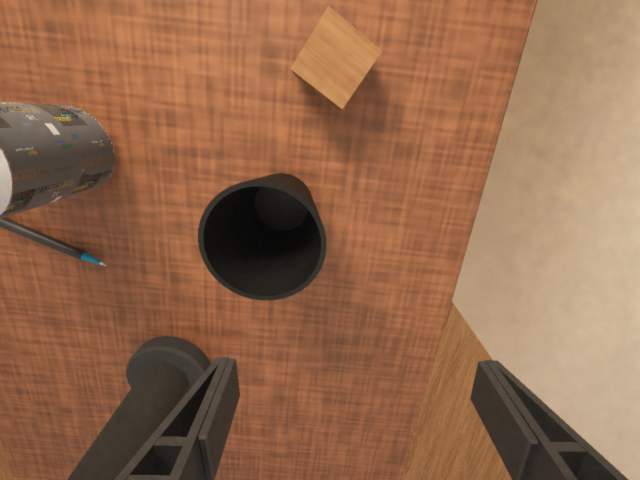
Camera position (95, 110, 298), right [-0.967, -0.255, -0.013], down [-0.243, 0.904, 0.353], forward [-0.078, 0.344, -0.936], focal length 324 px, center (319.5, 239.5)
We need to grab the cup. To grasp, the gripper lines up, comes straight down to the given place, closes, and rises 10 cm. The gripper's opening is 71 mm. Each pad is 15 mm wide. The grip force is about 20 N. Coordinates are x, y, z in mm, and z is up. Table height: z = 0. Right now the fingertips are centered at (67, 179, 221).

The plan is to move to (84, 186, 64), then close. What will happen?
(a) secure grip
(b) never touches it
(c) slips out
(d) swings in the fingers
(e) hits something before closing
a

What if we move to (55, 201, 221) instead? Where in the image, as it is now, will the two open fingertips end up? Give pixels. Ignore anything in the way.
(262, 435) and (478, 438)

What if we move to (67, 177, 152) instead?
(273, 270) and (415, 272)

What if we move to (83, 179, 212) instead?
(195, 347) and (415, 349)
